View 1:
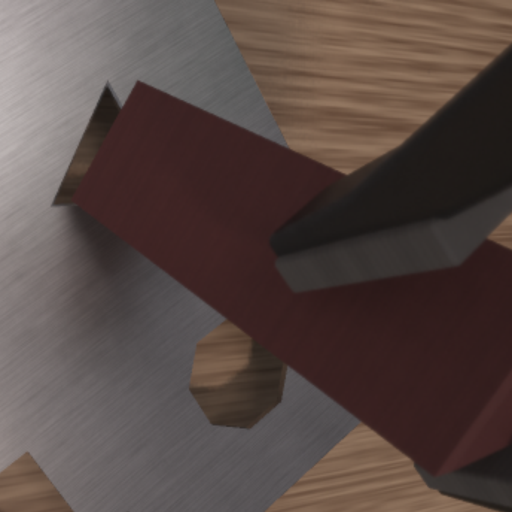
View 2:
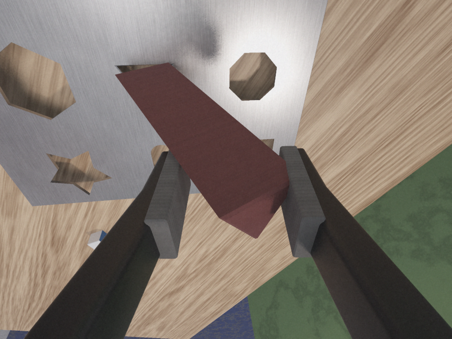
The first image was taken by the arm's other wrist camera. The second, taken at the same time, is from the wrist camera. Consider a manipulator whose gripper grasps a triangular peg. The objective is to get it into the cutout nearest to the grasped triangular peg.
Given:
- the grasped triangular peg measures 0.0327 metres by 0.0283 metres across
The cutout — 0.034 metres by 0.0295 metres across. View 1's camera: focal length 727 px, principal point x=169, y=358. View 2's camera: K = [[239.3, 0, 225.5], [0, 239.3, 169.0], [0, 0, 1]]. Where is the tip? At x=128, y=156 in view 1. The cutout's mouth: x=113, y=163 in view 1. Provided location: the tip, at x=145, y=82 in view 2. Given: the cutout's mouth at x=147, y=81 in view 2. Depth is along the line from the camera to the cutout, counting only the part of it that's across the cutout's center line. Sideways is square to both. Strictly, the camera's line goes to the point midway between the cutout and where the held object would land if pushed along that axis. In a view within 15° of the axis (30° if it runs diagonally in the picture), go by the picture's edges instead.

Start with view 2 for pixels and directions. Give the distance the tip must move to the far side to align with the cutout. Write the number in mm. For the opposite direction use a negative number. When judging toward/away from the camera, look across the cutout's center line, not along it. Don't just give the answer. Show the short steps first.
View 2: tip at x=145, y=82, cutout at x=147, y=81
View 1: tip at x=128, y=156, cutout at x=113, y=163
Let g be the gap along the axis, d the offset away from view 2's camera, and s the offset to the right in view 2
s ≈ -0.7 mm
In view 2 it looks 1.2 mm out along the axis: 0.37 g + 0.93 d + 0.01 s = 1.2
In view 1 it looks 4.1 mm out along the axis: 0.38 g - 0.89 d - 0.27 s = 4.1
Solving: g = 6.9 mm, d = -1.4 mm
So: 1.4
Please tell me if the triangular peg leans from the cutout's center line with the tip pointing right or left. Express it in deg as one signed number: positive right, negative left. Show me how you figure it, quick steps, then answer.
Tip at x=145, y=82
50 mm back along its center line: x=179, y=121
If it were straight, that would be at x=131, y=121
The difference has a component of 45.6 px right
At about 2.18 px/mm, that's 45.6 / 2.18 = 20.9 mm
Its tail end leans asin(20.9 / 50) = 25° that way, so its tip points left
So: -25
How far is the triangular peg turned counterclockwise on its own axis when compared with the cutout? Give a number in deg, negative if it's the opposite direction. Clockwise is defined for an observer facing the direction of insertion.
2
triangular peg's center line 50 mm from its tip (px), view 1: x=251, y=230
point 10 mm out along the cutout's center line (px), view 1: x=128, y=158
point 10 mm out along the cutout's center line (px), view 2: x=145, y=87
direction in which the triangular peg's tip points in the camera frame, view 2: [-0.54, -0.60, 0.59]
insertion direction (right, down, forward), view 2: [-0.12, -0.64, 0.76]
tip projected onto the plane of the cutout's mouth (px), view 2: x=147, y=78
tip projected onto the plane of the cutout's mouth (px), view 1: x=118, y=160
